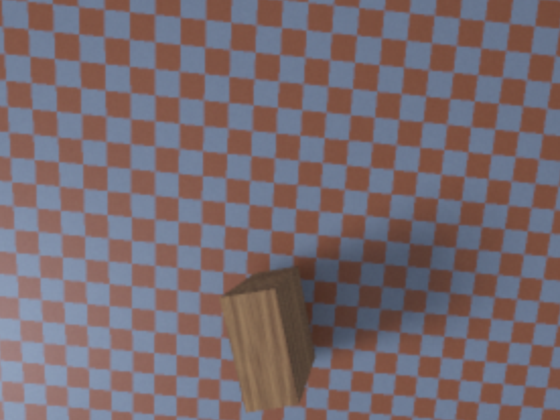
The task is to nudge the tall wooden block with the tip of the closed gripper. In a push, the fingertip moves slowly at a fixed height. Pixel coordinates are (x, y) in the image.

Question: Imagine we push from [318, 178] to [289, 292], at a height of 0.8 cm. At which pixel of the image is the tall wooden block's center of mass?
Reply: [274, 331]

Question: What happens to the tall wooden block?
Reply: It slides along with almost no turn.
